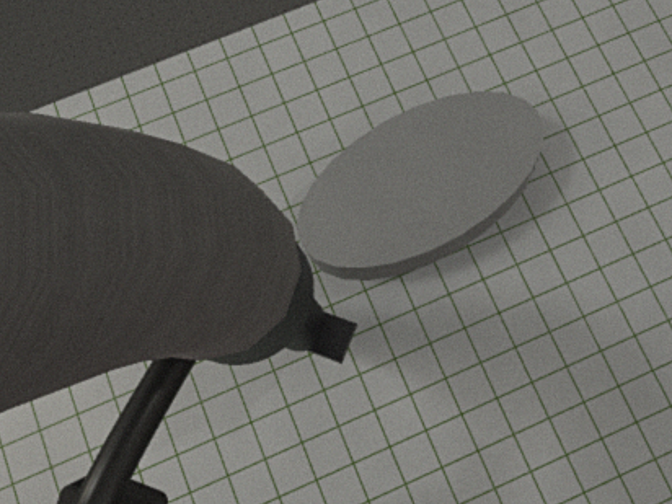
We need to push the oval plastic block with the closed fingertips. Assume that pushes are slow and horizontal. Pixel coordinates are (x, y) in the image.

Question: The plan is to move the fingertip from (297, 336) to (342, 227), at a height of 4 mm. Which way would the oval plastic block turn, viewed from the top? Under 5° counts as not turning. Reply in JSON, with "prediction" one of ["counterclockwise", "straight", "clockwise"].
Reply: {"prediction": "clockwise"}
